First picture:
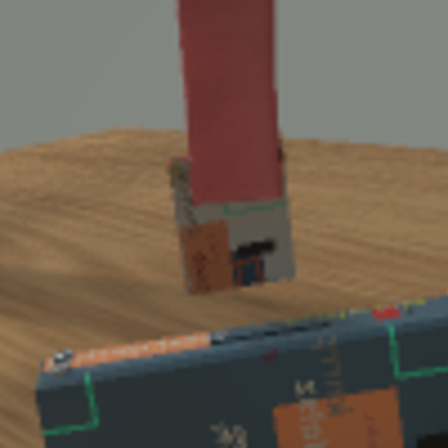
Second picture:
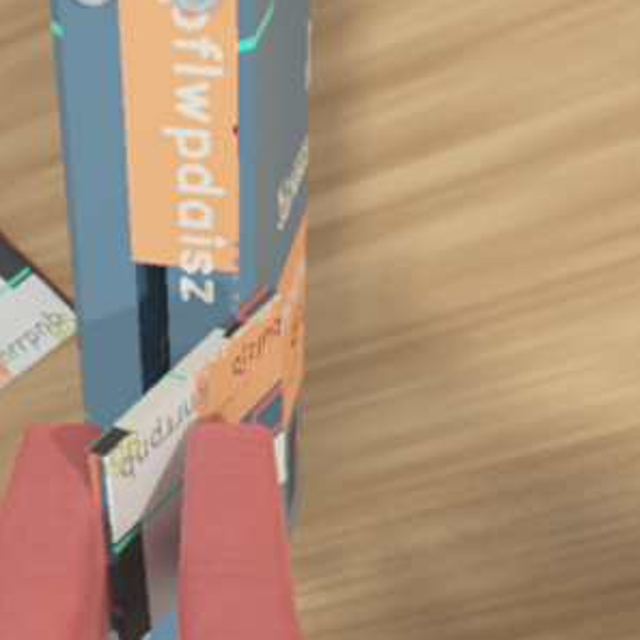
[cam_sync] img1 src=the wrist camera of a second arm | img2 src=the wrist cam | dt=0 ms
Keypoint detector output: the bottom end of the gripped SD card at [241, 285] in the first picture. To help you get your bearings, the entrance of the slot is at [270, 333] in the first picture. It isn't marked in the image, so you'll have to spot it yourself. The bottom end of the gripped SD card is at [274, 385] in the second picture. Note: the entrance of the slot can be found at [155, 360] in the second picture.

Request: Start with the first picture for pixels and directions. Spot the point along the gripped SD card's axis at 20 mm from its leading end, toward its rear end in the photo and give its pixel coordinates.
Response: [231, 203]
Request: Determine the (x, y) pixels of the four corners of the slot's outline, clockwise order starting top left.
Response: [209, 341], [329, 322], [331, 326], [210, 345]
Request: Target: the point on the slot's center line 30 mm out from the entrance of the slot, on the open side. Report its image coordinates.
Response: [251, 192]
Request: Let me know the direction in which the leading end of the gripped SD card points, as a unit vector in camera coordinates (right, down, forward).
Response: [0.00, 0.83, 0.56]
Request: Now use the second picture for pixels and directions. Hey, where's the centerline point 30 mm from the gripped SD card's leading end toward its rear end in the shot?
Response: [119, 545]
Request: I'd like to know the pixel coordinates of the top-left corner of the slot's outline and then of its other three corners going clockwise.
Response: [135, 261], [166, 265], [174, 451], [145, 448]
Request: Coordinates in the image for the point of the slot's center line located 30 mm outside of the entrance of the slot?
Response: [79, 528]
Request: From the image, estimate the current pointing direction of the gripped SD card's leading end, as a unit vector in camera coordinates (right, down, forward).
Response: [0.48, -0.53, 0.70]
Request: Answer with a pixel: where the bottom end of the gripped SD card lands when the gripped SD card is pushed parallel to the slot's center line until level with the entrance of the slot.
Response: [288, 345]
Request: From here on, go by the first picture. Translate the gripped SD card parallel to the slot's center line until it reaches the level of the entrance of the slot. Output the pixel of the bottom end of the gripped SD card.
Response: [246, 319]
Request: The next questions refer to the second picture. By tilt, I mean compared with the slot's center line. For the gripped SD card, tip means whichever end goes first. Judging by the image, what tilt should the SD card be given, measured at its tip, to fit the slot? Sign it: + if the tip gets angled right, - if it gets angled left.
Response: -17°
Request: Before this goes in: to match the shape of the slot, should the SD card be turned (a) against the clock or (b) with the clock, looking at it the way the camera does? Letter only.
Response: b
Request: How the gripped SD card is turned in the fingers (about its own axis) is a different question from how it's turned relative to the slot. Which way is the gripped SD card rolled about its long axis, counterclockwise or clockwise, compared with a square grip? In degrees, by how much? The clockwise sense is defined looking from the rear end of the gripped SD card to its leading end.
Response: Counterclockwise, 2°
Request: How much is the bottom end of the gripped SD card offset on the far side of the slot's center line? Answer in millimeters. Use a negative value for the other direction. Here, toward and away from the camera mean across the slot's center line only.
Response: -8.7
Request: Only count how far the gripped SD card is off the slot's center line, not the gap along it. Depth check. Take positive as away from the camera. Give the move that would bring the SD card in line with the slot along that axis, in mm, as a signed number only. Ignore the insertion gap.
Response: +8.7
